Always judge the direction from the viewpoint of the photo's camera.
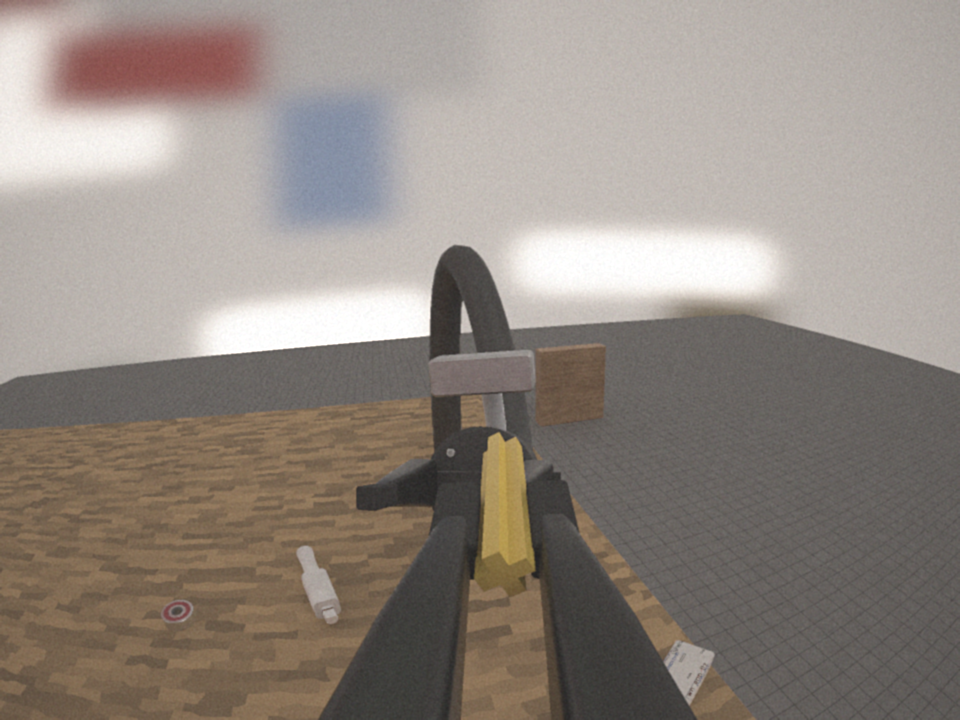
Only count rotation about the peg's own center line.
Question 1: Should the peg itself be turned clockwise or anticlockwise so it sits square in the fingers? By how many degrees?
clockwise, 27 degrees
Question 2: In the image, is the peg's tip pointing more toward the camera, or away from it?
away
